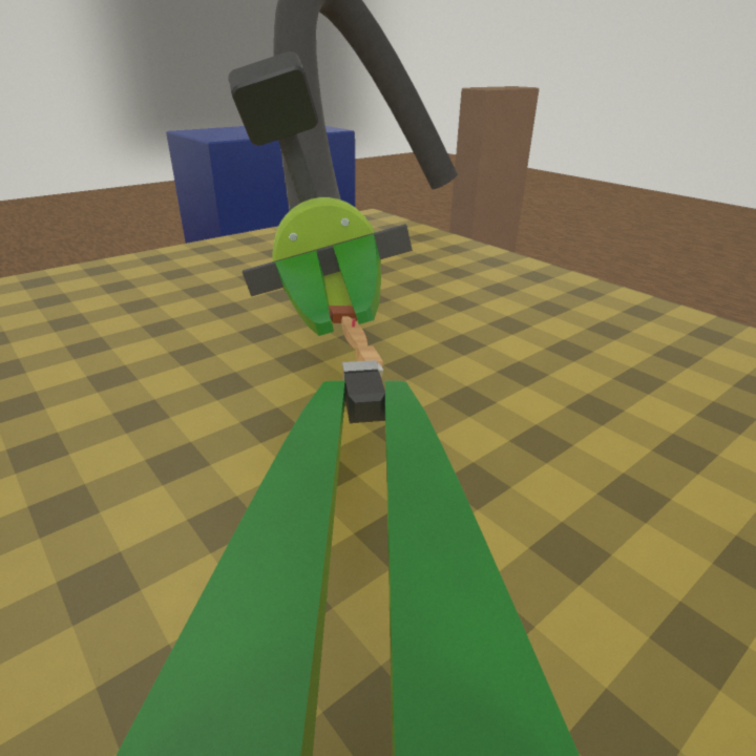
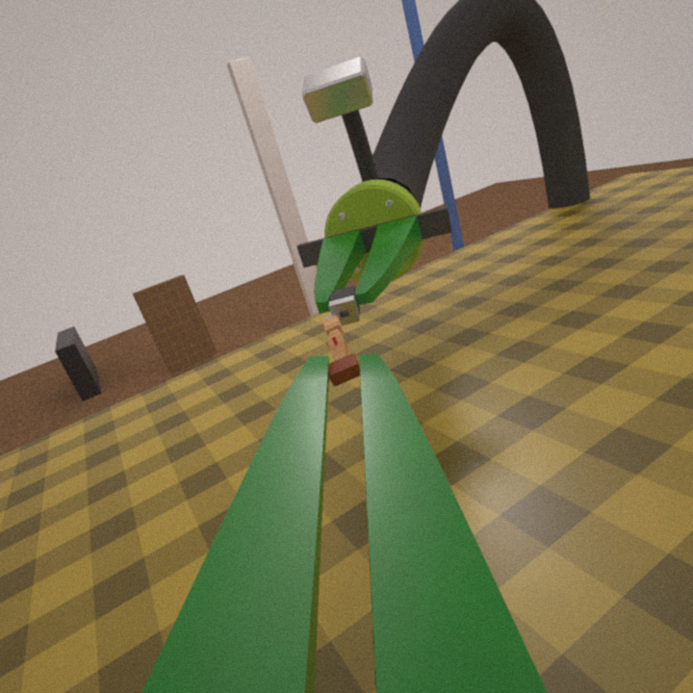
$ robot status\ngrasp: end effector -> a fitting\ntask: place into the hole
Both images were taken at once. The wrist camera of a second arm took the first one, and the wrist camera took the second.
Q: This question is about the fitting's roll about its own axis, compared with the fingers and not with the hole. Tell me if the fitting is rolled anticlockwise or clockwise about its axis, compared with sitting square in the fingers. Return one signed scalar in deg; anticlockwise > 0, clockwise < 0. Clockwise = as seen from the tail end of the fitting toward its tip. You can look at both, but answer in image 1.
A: 21
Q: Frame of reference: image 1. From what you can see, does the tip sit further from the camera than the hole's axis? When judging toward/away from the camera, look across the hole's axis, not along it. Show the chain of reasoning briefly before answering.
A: Image 1: tip at (377, 373), hole at (359, 374)
Image 2: tip at (330, 318), hole at (344, 313)
Let g be the gap along the axis, d the offset away from image 1's camera, and s the offset to the right in image 1
s ≈ 6.3 mm
In image 1 it looks -1.0 mm out along the axis: 0.49 g - 0.87 d + 0.03 s = -1.0
In image 2 it looks 2.4 mm out along the axis: 0.34 g + 0.93 d + 0.12 s = 2.4
Solving: g = 0.4 mm, d = 1.6 mm
Answer: Yes
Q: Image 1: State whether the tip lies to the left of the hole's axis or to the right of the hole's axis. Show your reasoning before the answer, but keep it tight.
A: Tip at (377, 373), hole at (359, 374)
Gap along the axis ≈ 0.4 mm
Pushed straight in, it lands at (377, 374)
Its miss has a component of 17.9 px to the right
Scale that way ≈ 2.82 px/mm
Offset = 17.9 / 2.82 = 6.3 mm
Answer: Right
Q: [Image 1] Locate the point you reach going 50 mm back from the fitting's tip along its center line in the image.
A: (346, 320)
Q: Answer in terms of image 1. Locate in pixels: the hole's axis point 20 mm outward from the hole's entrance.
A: (353, 350)
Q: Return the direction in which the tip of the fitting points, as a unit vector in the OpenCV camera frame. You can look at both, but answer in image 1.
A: [0.27, 0.48, -0.83]
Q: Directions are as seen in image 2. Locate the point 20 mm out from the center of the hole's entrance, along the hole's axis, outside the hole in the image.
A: (343, 330)
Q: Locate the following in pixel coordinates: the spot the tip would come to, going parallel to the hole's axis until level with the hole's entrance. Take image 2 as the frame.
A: (330, 317)
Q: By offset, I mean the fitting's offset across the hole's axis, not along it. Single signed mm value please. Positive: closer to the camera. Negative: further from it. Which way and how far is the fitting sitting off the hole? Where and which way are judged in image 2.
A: -2.7
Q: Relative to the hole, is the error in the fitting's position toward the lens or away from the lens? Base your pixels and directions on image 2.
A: Away from the lens
